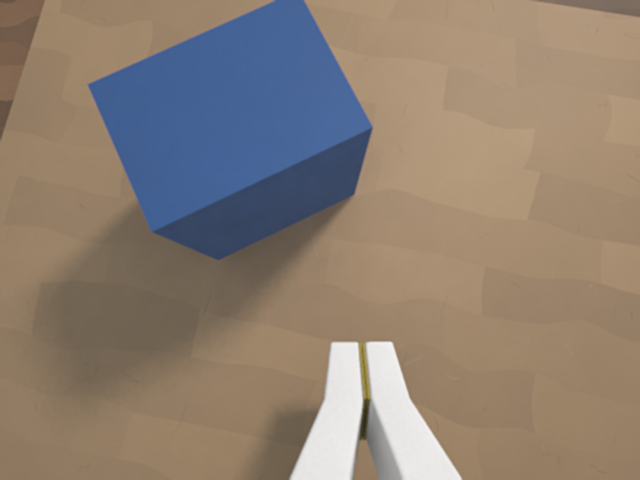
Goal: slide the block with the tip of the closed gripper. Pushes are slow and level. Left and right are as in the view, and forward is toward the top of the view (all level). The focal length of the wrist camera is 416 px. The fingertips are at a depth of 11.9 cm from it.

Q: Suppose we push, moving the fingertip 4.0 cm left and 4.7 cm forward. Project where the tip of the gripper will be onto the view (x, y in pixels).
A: (225, 206)

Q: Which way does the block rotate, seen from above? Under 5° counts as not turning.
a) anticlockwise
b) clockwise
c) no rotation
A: b
